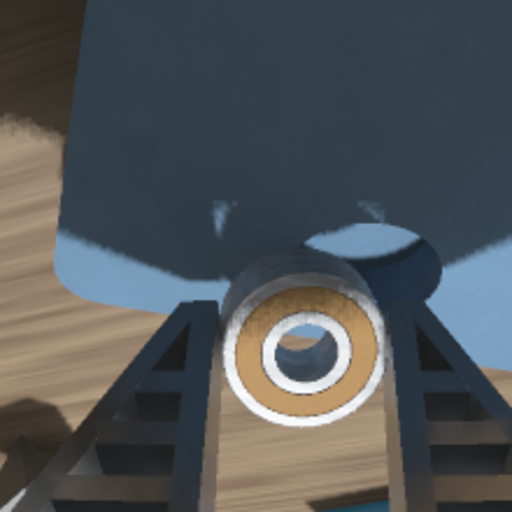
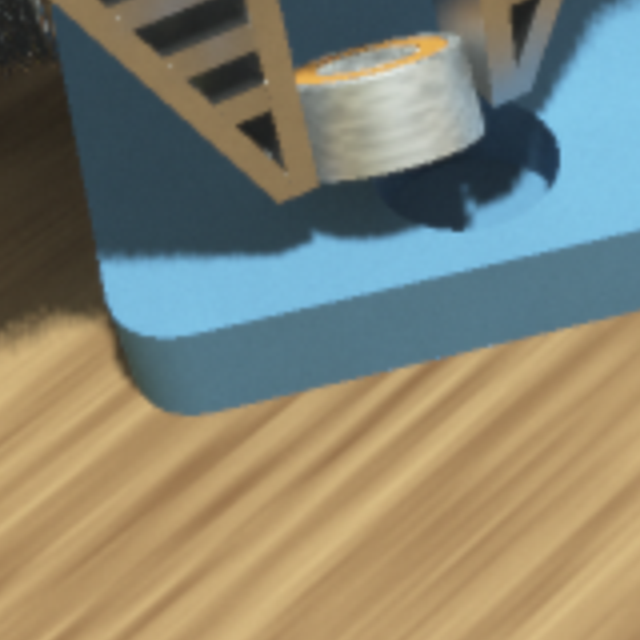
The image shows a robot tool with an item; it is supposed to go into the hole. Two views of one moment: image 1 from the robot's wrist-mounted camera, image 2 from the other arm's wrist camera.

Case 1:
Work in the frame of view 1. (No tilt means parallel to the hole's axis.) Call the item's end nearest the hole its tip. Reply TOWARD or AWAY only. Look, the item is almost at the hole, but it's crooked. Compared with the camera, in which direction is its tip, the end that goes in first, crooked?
AWAY

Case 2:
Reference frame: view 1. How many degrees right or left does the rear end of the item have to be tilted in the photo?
8° left.

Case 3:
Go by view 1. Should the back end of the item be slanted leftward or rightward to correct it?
It should be slanted leftward.

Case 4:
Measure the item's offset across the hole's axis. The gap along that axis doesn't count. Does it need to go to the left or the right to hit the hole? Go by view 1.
right
